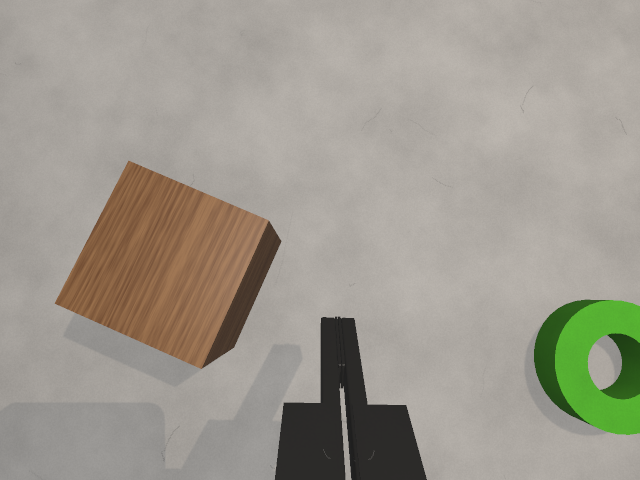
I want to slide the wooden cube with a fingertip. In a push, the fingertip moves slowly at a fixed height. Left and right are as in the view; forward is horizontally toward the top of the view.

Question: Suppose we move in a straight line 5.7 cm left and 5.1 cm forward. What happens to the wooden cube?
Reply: It slides, and turns counterclockwise by about 40° (seen from above).

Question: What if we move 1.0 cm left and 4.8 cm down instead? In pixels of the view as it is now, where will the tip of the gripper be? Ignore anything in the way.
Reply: [312, 319]

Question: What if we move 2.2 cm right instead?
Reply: [391, 326]

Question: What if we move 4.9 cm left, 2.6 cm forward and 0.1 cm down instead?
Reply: [220, 262]

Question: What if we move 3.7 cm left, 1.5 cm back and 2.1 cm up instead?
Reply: [235, 376]

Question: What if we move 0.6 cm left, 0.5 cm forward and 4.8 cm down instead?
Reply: [320, 309]

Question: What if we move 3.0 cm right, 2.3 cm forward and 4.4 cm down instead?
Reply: [389, 276]

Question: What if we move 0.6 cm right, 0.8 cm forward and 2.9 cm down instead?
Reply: [346, 305]
